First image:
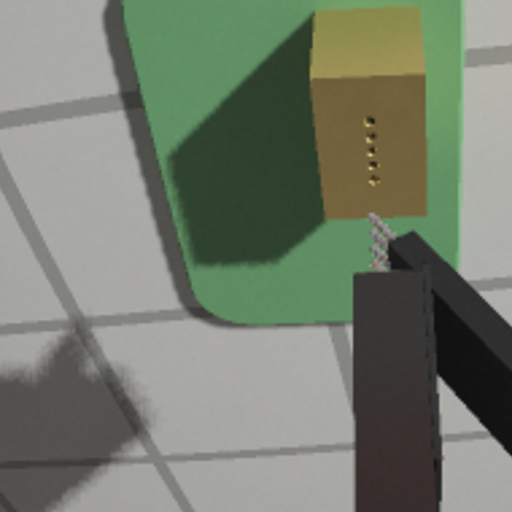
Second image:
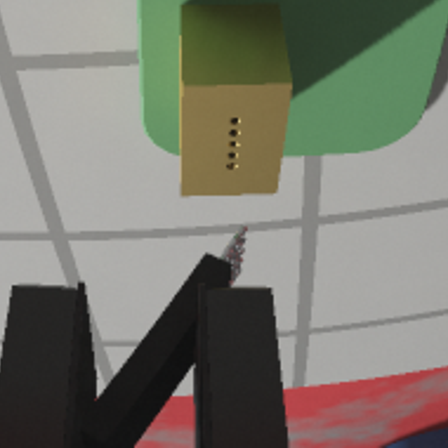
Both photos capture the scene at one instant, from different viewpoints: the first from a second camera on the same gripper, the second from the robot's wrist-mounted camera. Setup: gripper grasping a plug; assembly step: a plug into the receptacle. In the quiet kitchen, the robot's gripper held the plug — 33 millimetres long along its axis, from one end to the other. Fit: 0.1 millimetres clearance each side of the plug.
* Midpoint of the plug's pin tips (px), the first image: (373, 247)
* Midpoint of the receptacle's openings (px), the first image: (372, 151)
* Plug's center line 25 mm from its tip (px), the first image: (499, 381)
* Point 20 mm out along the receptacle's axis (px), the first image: (373, 259)
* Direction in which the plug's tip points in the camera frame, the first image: [-0.55, -0.56, 0.61]
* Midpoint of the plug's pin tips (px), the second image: (241, 248)
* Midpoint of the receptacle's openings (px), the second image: (233, 144)
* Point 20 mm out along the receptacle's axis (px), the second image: (242, 261)
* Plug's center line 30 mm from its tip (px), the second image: (109, 433)
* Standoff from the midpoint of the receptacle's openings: 18.0 mm
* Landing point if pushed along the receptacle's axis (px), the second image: (233, 144)
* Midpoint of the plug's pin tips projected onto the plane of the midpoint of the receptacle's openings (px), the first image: (372, 151)
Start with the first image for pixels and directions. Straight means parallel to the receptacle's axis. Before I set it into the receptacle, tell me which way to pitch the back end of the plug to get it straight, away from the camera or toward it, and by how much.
Away from the camera by 3.1°
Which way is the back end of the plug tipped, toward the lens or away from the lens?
Toward the lens
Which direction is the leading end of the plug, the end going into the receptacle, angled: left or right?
left
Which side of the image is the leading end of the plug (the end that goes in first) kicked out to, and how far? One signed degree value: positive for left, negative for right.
31.7°
